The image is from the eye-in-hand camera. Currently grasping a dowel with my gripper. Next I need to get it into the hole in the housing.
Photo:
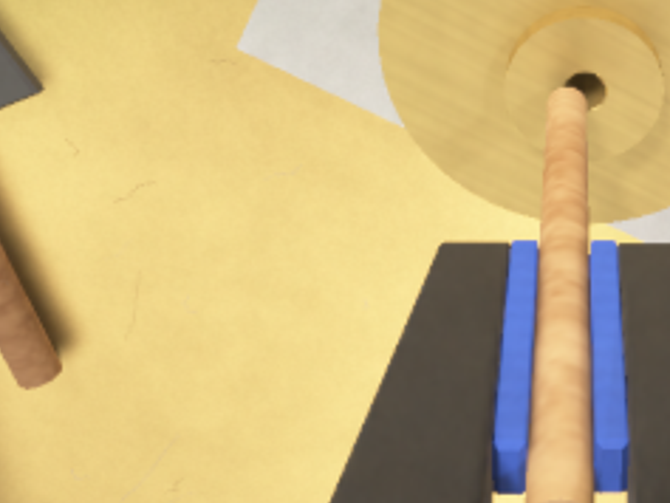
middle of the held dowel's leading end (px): (566,104)
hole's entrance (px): (584,92)
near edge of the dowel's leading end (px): (566,87)
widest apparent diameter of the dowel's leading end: 39 px
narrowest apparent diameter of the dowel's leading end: 35 px
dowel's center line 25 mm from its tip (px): (564,219)
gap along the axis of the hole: 2.3 mm
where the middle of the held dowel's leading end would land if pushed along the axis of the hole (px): (567,96)

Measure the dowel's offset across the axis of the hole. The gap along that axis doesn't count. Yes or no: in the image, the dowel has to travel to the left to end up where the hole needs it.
No

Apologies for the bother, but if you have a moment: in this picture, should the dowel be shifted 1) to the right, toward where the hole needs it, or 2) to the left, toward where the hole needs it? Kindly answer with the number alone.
1
